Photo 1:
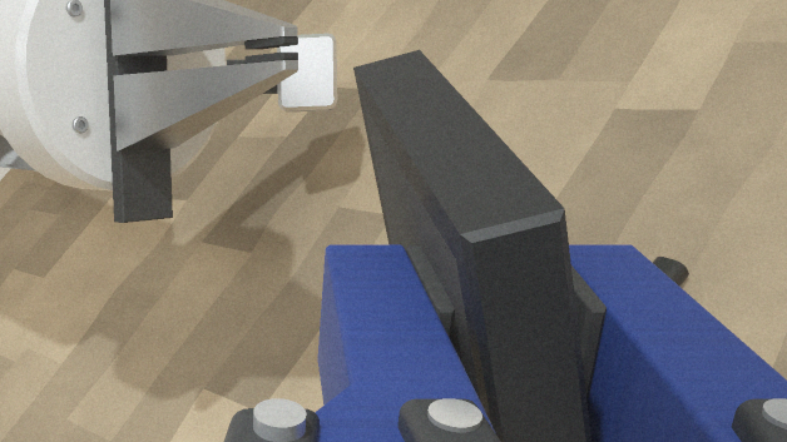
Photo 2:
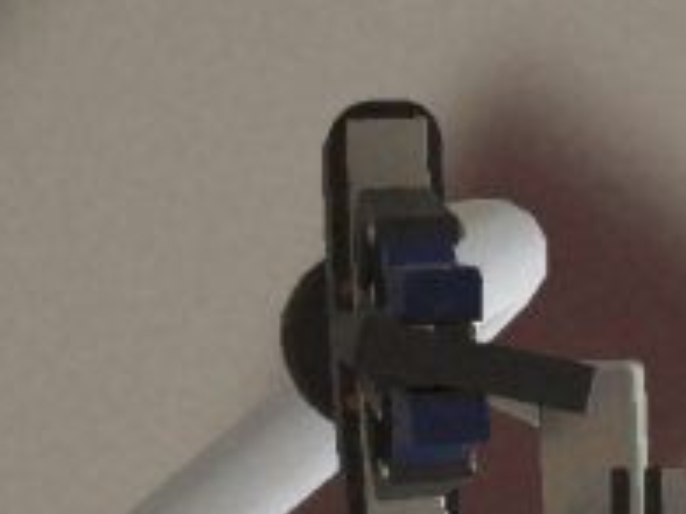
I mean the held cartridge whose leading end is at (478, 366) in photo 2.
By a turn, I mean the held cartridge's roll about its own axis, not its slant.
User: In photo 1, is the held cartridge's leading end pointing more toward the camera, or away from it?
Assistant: Away

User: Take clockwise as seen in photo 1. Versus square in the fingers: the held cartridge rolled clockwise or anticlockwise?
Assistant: Anticlockwise

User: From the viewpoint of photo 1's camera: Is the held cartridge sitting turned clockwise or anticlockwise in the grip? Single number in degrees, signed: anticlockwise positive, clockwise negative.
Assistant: 15

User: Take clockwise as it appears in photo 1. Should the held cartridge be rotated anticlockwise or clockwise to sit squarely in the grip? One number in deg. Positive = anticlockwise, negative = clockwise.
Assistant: -15
